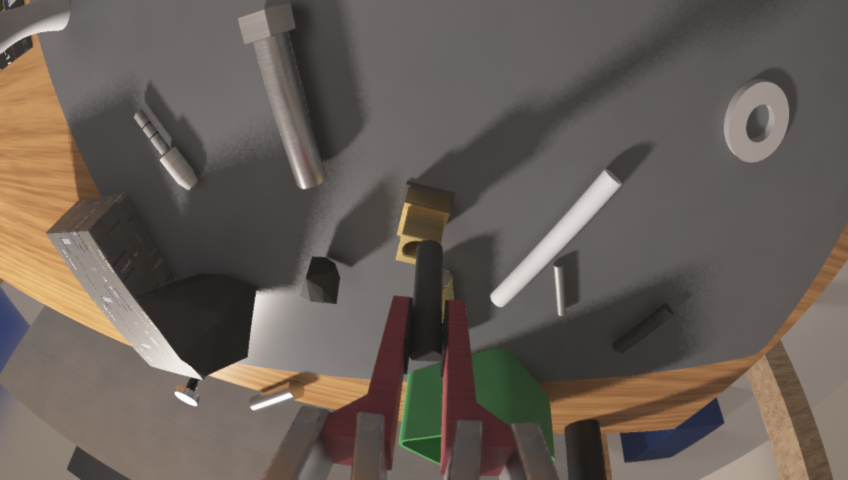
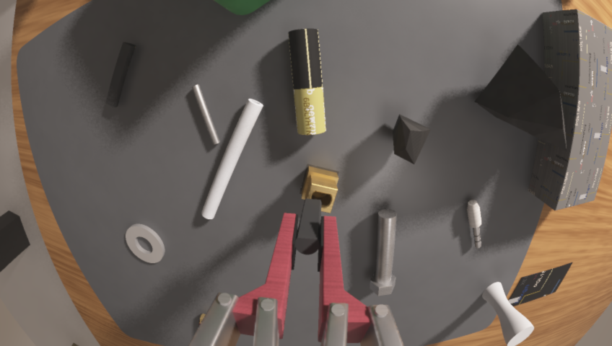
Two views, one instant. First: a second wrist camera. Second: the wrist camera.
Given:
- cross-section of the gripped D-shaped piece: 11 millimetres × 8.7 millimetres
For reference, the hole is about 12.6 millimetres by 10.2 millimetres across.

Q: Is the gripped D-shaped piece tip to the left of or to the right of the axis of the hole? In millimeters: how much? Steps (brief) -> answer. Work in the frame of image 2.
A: Tip at [312, 203], hole at [321, 199]
Gap along the axis ≈ 0.6 mm
Pushed straight in, it lands at [312, 203]
Its miss has a component of 9.0 px left
Scale that way ≈ 1.61 px/mm
Offset = 9.0 / 1.61 = 5.6 mm
=> Left, 5.6 mm

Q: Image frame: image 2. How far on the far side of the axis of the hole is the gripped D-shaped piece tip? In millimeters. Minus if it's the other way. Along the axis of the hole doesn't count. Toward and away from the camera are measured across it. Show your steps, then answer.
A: Image 2: tip at [312, 203], hole at [321, 199]
Image 1: tip at [429, 249], hole at [417, 252]
Let g be the gap along the axis, d the offset away from image 2's camera, and s the offset to the right in image 2
s ≈ -5.6 mm
In image 2 it looks 2.3 mm out along the axis: 0.4 g + 0.92 d + 0.04 s = 2.3
In image 1 it looks -2.2 mm out along the axis: 0.73 g - 0.67 d + 0.17 s = -2.2
Solving: g = 0.6 mm, d = 2.5 mm
=> 2.5

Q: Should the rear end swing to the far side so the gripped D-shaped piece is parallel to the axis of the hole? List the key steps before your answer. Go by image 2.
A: Tip at [312, 203]
30 mm back along its center line: [309, 225]
If it were straight, that would be at [313, 227]
The difference has a component of 2.6 px to the near side
At about 1.67 px/mm, that's 2.6 / 1.67 = 1.6 mm
Its rear end leans asin(1.6 / 30) = 3° that way, so its tip points to the far side
=> Yes

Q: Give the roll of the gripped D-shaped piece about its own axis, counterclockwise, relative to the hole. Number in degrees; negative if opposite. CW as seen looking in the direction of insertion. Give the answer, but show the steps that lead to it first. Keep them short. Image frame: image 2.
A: Across its tip, its midline runs from [303, 203] to [321, 204]
Matched to the hole, that would run from [304, 201] to [321, 206]
So it's rolled about 11° counterclockwise
=> 11
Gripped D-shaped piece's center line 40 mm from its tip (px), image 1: [426, 332]
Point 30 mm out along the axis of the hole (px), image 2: [324, 221]
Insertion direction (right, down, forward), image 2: [0.00, -0.30, 0.95]
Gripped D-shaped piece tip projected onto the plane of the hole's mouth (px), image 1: [429, 248]
